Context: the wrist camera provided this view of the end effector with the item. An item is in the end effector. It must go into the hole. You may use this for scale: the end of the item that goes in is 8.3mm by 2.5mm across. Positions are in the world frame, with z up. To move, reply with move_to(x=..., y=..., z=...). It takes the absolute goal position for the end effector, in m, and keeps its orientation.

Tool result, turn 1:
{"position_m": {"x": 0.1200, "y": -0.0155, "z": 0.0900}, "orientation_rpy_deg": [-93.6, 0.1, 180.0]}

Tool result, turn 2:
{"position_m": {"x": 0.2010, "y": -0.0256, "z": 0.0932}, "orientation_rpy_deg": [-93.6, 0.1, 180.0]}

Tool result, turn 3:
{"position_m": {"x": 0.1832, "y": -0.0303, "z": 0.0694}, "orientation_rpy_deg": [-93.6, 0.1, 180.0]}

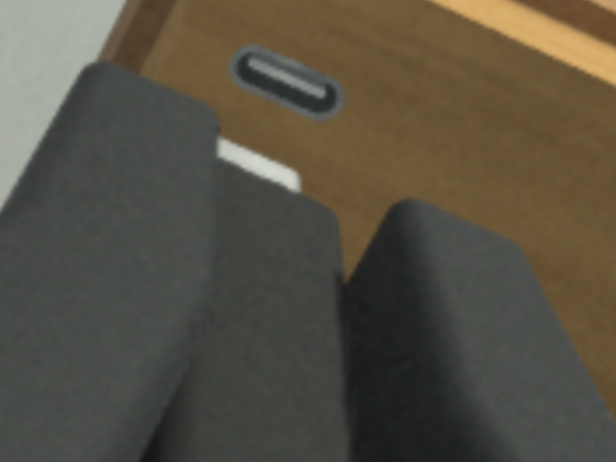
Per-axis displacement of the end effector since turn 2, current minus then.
{"x": -0.0178, "y": -0.0047, "z": -0.0238}
